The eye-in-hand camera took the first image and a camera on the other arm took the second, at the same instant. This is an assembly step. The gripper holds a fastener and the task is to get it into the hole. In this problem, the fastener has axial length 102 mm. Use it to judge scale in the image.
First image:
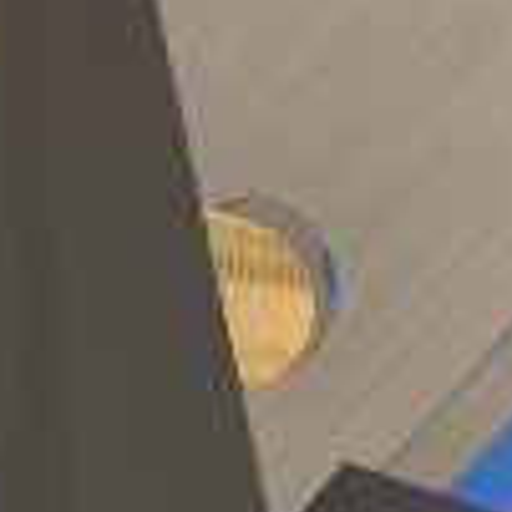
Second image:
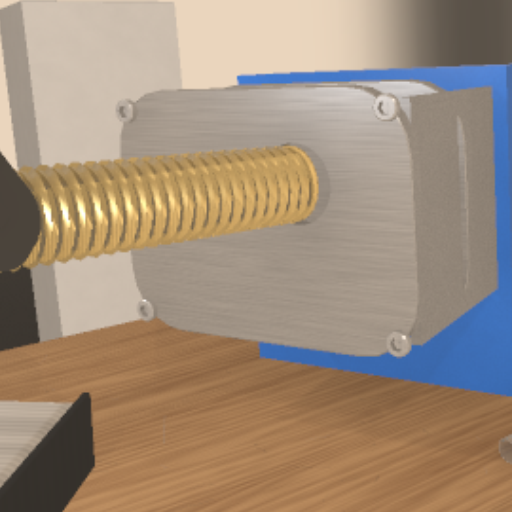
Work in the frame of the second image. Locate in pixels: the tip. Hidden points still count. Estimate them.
[295, 183]

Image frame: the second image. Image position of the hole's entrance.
[295, 184]

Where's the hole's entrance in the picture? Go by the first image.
[255, 286]

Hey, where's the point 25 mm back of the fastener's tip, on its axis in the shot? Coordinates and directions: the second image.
[209, 194]

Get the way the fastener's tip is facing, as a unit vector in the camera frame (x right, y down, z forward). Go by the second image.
[0.67, -0.11, 0.74]

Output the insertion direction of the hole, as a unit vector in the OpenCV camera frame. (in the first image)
[0.62, -0.02, 0.78]

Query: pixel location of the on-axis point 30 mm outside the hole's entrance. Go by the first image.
[112, 307]

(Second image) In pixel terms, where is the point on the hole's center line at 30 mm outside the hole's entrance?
[217, 205]

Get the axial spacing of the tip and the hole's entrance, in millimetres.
3.2 mm

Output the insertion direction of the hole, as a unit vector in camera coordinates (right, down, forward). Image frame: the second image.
[0.44, -0.17, 0.88]

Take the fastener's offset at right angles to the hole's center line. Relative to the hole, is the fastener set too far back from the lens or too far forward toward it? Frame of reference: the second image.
Too far forward toward the lens, 2.3 mm.

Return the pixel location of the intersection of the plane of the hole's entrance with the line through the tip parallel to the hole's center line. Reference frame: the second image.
[302, 181]

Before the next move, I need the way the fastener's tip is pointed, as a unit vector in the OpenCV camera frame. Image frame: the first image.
[0.43, 0.14, 0.89]

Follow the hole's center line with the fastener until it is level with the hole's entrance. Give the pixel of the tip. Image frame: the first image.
[248, 304]

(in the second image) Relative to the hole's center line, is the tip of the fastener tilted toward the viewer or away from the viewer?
Toward

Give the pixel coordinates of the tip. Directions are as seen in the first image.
[235, 306]

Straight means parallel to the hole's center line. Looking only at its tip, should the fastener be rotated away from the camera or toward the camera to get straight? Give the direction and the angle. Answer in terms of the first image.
Toward the camera, 14°
